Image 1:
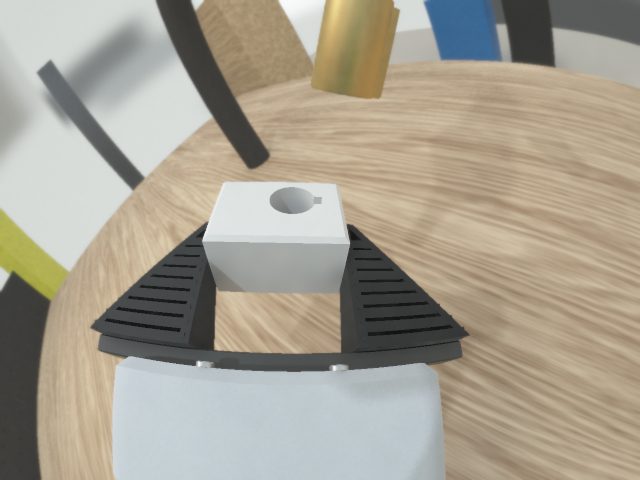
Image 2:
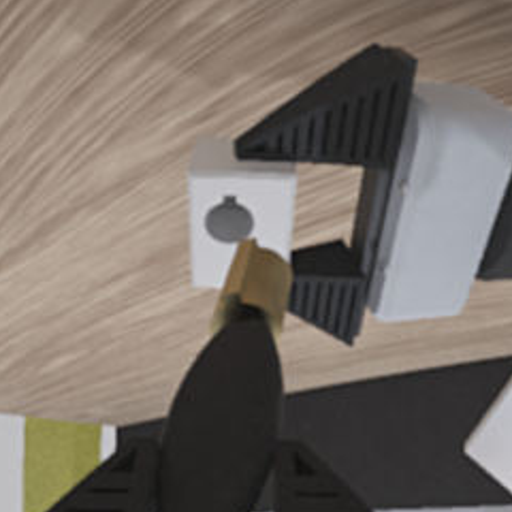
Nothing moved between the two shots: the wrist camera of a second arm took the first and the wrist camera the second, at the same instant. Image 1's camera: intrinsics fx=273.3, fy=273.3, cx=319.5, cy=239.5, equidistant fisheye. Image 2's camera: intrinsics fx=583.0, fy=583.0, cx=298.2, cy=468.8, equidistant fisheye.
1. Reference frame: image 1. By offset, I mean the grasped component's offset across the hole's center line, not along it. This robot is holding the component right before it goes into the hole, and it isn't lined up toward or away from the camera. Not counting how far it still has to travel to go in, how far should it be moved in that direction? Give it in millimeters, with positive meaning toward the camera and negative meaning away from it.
-9.0 mm
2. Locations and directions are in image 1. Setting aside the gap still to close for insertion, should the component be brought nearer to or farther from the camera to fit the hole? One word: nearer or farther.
farther
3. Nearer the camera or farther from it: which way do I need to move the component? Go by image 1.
Farther from it.
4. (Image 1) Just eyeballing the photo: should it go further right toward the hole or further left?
It should go further left.
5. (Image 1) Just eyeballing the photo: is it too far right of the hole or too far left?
It's too far right.
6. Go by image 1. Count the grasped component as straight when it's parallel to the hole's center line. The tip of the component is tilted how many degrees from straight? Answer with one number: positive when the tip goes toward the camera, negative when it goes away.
+8°
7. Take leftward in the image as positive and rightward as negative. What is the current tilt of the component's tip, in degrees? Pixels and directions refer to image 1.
4°
